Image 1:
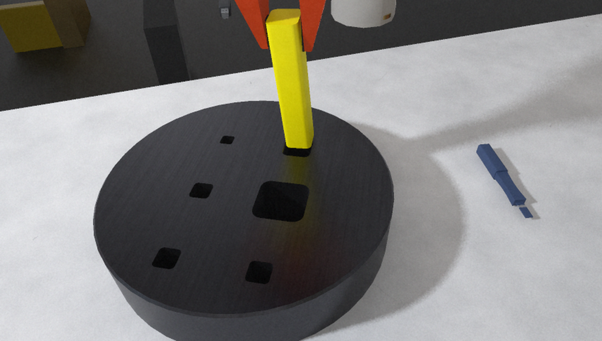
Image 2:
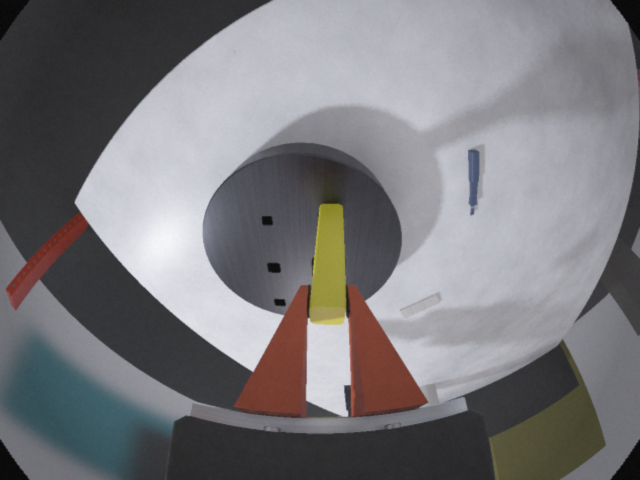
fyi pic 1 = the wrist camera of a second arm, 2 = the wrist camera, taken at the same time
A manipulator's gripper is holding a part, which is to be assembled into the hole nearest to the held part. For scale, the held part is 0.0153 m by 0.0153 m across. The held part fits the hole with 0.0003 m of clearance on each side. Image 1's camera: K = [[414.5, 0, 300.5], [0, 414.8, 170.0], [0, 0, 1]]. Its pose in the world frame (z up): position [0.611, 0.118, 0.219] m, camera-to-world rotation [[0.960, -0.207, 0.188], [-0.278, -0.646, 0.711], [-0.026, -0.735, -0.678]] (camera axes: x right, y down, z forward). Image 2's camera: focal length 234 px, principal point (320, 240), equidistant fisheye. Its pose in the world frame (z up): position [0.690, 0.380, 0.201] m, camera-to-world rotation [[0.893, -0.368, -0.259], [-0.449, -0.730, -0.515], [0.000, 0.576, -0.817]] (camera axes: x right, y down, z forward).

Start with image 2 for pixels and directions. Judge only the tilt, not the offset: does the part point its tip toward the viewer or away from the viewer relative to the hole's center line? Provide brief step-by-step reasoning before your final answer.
Tip at (331, 213)
50 mm back along its center line: (329, 268)
If it were straight, that would be at (335, 262)
The difference has a component of 6.2 px away from the viewer
At about 1.48 px/mm, that's 6.2 / 1.48 = 4.2 mm
Its back end leans asin(4.2 / 50) = 5° that way, so its tip points toward the viewer
=> toward

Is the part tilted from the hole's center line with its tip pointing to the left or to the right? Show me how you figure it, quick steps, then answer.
Tip at (331, 213)
50 mm back along its center line: (329, 268)
If it were straight, that would be at (335, 262)
The difference has a component of 6.3 px to the left
At about 1.98 px/mm, that's 6.3 / 1.98 = 3.2 mm
Its back end leans asin(3.2 / 50) = 4° that way, so its tip points to the right
=> right

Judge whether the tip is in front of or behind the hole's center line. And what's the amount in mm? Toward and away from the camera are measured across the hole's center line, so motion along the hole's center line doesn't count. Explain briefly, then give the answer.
Image 2: tip at (331, 213), hole at (330, 220)
Image 1: tip at (300, 139), hole at (297, 147)
Let g be the gap along the axis, d the offset away from image 2's camera, and s the offset to the right in image 2
s ≈ 0.9 mm
In image 2 it looks -4.8 mm out along the axis: 0.51 g + 0.86 d = -4.8
In image 1 it looks 4.7 mm out along the axis: 0.77 g - 0.63 d - 0.08 s = 4.7
Solving: g = 1.1 mm, d = -6.2 mm
=> in front, 6.2 mm

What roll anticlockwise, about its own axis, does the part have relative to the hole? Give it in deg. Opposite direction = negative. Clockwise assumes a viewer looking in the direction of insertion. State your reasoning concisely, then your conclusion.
Across its tip, its midline runs from (319, 213) to (342, 213)
Matched to the hole, that would run from (319, 213) to (342, 214)
So it's rolled about 0°
=> 0
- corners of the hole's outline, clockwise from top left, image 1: (287, 137), (313, 140), (308, 157), (281, 154)
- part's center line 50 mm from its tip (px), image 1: (290, 68)
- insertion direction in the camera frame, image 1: [0.03, 0.73, 0.68]
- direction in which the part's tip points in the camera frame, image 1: [0.10, 0.68, 0.73]
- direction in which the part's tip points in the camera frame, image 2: [0.05, -0.65, 0.76]
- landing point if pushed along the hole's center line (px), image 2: (331, 212)
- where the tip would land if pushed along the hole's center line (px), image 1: (300, 140)

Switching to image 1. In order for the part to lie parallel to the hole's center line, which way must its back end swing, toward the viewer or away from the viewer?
away

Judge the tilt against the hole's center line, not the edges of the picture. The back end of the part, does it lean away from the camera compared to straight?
No
